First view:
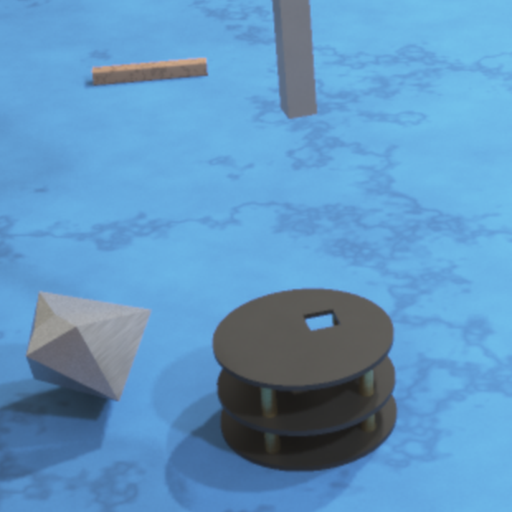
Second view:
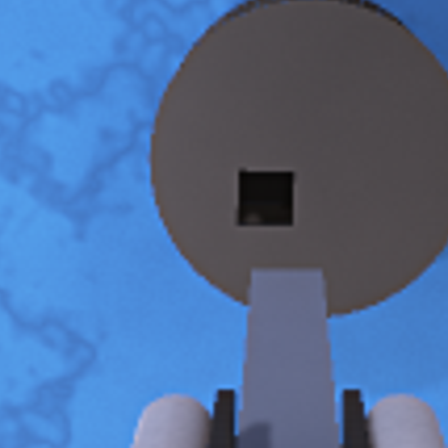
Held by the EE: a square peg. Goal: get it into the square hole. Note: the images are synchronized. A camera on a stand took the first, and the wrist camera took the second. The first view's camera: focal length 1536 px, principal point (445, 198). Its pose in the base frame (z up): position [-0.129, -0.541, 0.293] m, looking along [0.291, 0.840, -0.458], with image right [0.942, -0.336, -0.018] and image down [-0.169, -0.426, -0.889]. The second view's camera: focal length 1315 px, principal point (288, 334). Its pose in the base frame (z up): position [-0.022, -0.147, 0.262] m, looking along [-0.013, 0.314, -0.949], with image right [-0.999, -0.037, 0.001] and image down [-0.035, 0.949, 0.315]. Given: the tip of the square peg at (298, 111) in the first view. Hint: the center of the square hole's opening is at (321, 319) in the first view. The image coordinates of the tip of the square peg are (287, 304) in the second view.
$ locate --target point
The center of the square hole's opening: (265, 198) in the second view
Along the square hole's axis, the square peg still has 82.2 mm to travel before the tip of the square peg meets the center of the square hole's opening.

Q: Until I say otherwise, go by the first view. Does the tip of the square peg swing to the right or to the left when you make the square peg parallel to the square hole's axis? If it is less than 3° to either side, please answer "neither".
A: neither
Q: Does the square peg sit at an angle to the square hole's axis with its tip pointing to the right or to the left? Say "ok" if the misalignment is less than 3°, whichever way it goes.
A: ok
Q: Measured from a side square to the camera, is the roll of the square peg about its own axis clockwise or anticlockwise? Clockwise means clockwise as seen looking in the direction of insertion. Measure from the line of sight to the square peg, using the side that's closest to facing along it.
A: Anticlockwise
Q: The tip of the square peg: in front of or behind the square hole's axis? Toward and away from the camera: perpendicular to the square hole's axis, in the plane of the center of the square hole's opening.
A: In front
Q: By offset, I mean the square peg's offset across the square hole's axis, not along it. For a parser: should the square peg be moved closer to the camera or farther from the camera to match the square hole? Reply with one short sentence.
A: It should be moved farther from the camera.
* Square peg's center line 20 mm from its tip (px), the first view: (294, 53)
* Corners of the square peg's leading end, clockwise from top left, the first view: (280, 108), (308, 103), (317, 114), (288, 119)
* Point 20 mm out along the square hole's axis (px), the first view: (318, 270)
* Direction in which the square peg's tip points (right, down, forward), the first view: [0.02, 0.89, 0.45]
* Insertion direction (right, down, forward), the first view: [0.02, 0.89, 0.46]
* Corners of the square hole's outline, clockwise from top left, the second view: (238, 170), (294, 172), (292, 227), (237, 225)
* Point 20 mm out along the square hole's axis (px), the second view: (263, 222)
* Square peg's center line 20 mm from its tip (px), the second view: (287, 354)
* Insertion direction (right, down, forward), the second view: [0.00, -0.31, 0.95]
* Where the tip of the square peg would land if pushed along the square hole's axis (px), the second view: (287, 181)
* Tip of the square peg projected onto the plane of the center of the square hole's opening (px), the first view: (313, 327)
